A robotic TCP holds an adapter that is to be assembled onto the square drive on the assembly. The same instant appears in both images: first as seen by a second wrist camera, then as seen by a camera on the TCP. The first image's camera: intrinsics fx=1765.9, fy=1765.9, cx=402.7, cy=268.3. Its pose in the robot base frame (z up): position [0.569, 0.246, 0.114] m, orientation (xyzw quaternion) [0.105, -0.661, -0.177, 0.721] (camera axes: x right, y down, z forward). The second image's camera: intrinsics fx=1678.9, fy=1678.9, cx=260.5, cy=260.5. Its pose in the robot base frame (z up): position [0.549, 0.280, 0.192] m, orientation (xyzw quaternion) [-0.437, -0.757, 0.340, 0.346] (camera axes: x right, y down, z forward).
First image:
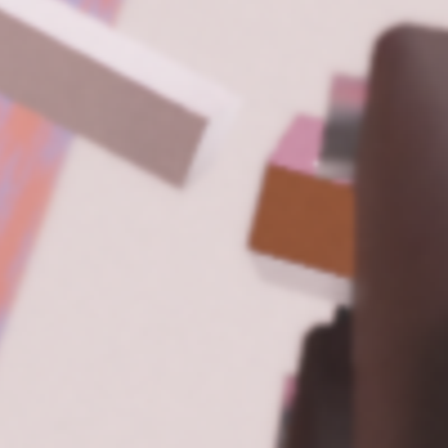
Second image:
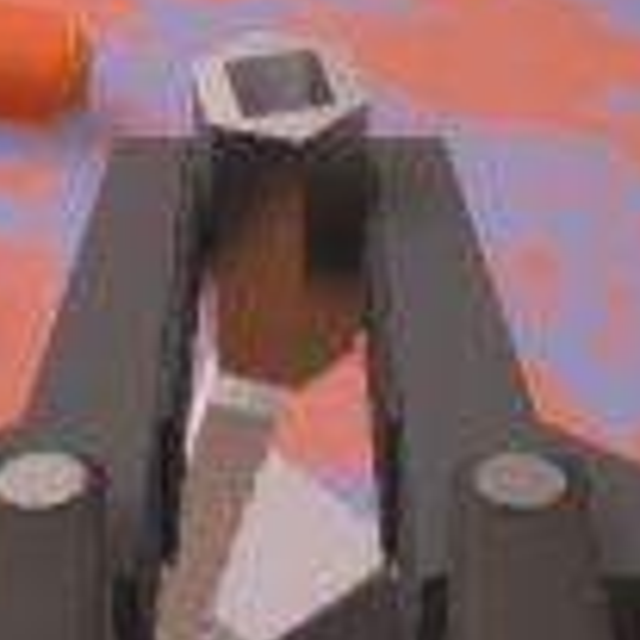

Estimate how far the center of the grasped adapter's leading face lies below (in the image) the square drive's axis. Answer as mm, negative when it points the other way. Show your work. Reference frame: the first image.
Leading end at [275, 196], square drive at [211, 145]
Gap along the axis ≈ 5.7 mm
Pushed straight on, it lands at [207, 160]
Its miss has a component of 15.3 px toward the bottom of the picture
Scale that way ≈ 13.77 px/mm
Offset = 15.3 / 13.77 = 1.1 mm
=> 1.1

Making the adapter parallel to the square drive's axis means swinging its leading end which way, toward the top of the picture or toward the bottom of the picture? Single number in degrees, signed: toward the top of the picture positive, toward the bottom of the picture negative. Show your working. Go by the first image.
Leading end at [275, 196]
10 mm back along its center line: [406, 233]
If it were straight, that would be at [396, 260]
The difference has a component of 29.2 px toward the top of the picture
At about 13.92 px/mm, that's 29.2 / 13.92 = 2.1 mm
Its back end leans asin(2.1 / 10) = 12° that way, so its leading end points toward the bottom of the picture
=> 12

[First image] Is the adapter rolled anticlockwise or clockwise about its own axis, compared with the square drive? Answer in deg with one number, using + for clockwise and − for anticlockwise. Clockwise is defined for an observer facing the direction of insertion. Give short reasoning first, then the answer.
Across its leading end, its midline runs from [272, 254] to [279, 134]
Matched to the square drive, that would run from [263, 266] to [287, 124]
So it's rolled about 18° anticlockwise
=> -18

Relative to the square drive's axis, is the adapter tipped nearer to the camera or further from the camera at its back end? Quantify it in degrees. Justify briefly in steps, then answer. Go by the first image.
If it were straight, the adapter would be seen about 80° from end-on
It's seen about 75° from end-on
Its back end leans 80 - 75 = 5° nearer to the camera, so its leading end points further from the camera
=> 5 deg nearer

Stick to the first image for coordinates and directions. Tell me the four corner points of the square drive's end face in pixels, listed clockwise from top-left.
[210, 118], [243, 96], [213, 169], [179, 194]

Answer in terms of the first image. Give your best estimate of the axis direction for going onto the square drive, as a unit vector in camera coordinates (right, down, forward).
[-0.88, -0.47, 0.10]

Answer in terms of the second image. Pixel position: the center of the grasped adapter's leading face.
[279, 335]

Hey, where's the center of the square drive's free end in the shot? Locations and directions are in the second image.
[247, 380]

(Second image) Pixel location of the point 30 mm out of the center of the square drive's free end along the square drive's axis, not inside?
[336, 107]

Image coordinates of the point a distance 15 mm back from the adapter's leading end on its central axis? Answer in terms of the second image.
[279, 194]

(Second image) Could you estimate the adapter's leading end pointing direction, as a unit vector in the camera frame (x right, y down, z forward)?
[0.01, 0.72, 0.69]

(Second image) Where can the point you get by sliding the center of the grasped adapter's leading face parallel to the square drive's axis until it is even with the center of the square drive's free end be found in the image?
[264, 380]

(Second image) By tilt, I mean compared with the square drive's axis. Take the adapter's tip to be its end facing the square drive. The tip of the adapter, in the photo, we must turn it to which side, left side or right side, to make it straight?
left

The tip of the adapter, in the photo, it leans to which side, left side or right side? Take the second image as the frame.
right
